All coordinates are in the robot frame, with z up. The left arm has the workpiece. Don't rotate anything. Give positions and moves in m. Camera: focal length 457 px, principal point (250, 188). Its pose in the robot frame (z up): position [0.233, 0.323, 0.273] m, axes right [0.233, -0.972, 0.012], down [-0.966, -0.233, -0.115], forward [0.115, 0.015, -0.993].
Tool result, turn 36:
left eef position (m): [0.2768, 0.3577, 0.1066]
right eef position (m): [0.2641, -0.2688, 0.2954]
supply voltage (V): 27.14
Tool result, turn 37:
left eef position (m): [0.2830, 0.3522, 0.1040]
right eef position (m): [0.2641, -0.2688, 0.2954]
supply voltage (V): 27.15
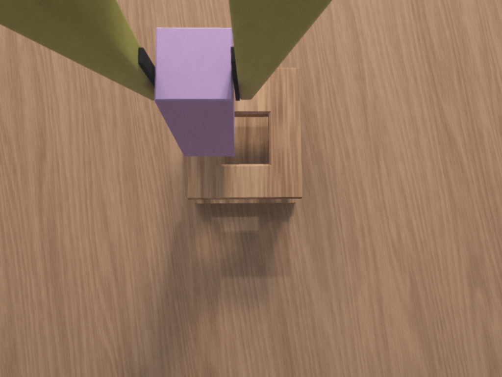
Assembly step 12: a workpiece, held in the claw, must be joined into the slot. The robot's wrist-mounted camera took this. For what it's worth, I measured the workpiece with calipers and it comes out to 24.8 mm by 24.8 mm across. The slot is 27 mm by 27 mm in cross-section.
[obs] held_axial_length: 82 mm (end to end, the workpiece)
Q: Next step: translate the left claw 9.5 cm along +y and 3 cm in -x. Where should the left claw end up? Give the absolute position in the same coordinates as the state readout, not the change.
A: [0.2530, 0.4472, 0.1040]
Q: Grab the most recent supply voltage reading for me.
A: 27.15 V
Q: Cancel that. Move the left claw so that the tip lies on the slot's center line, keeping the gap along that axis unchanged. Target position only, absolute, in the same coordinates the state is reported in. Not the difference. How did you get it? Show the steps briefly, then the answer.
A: Now at [0.2830, 0.3522, 0.1040]
Move by [0.0035, -0.0164, 0.0000]
x: 0.2830 + 0.0035 = 0.2865
y: 0.3522 - 0.0164 = 0.3358
z: 0.1040 + 0.0000 = 0.1040
Answer: [0.2865, 0.3358, 0.1040]
